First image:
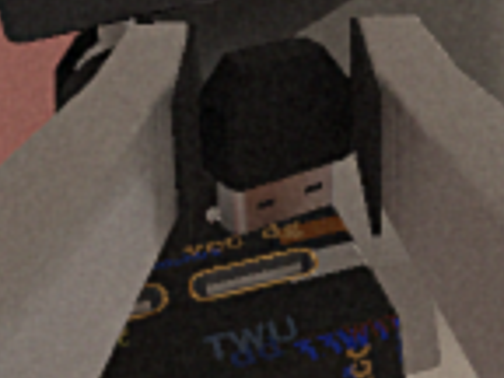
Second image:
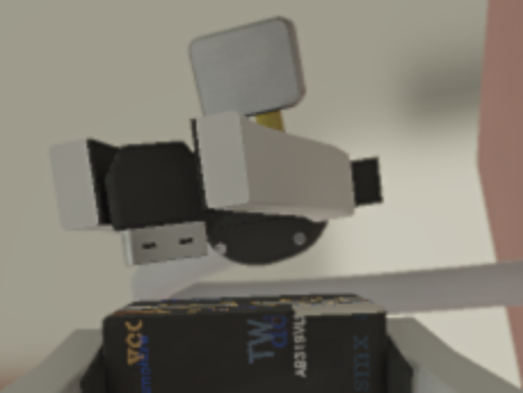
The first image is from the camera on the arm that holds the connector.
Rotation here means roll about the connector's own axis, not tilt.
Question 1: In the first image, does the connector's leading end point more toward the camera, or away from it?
Away

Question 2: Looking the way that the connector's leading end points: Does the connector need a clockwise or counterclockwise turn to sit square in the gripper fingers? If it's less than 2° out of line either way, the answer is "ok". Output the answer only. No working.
Clockwise
